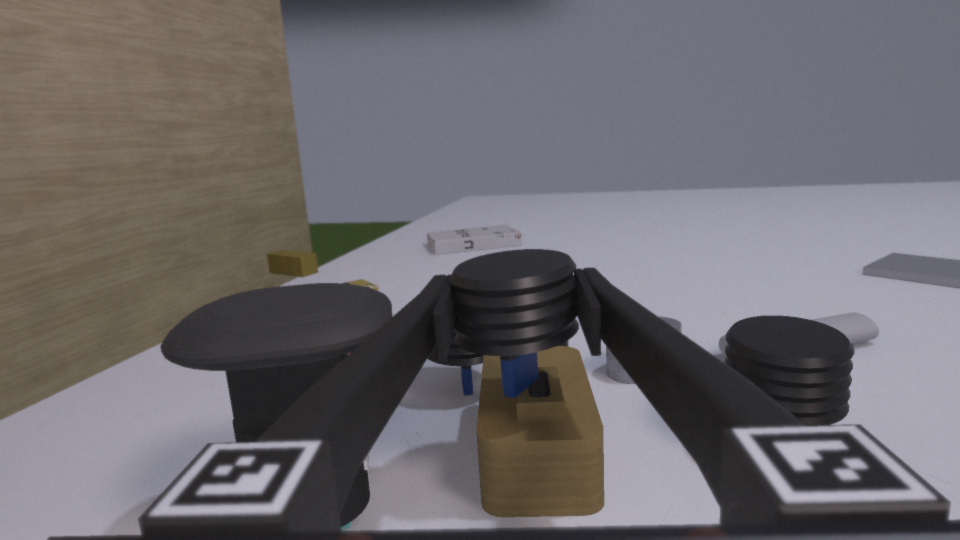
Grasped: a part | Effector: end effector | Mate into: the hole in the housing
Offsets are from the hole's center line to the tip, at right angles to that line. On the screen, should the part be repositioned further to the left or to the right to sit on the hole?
It should be repositioned further to the right.
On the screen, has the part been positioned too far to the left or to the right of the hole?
It has been positioned too far to the left.
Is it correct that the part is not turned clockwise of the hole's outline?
No
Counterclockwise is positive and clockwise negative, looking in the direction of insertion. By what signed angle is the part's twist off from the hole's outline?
-30°
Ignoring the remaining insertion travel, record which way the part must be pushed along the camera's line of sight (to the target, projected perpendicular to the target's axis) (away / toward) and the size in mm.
Away, 2.6 mm
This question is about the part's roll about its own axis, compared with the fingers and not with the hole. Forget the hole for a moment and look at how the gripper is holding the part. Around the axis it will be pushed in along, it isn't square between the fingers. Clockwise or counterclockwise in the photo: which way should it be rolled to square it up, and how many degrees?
counterclockwise, 30 degrees
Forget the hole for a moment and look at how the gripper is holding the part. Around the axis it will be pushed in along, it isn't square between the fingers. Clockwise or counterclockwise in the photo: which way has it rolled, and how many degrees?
clockwise, 30 degrees
